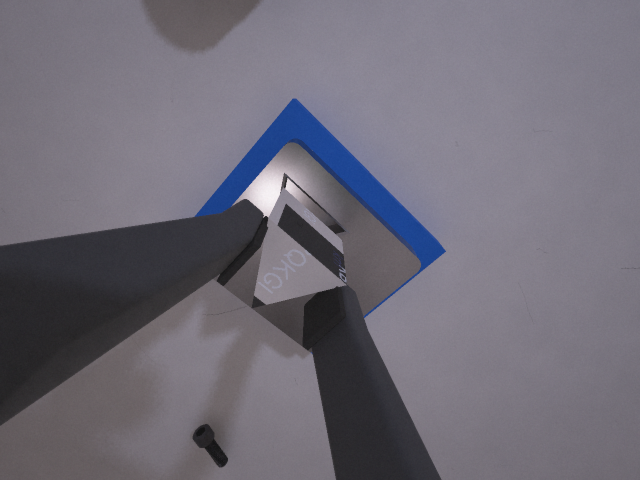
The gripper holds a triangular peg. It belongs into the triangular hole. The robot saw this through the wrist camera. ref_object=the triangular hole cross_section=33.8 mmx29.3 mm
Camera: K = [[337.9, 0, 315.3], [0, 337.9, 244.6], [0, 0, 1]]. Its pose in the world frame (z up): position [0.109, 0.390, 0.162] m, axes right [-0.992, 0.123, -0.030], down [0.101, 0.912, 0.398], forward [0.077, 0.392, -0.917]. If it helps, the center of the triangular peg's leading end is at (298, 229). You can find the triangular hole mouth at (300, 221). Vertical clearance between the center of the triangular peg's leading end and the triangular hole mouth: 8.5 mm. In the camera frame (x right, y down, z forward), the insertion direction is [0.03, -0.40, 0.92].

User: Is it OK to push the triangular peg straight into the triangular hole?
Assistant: Yes. It's lined up and straight, so guide it straight in.
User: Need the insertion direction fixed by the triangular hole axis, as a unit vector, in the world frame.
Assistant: [0.00, 0.00, -1.00]
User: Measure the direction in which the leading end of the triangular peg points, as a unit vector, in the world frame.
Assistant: [0.00, 0.00, -1.00]
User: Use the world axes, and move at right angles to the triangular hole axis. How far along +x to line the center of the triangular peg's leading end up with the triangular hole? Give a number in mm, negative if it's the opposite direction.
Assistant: -1
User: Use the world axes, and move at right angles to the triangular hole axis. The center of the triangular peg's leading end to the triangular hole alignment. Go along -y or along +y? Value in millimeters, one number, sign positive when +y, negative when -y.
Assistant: 0
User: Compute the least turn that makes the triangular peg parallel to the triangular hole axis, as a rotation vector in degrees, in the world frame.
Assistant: [0, 0, 0]
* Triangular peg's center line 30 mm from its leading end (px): (290, 264)
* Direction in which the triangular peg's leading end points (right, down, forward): [0.03, -0.40, 0.92]
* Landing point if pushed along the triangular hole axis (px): (299, 222)
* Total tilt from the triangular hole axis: 0°
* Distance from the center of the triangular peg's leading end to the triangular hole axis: 1 mm
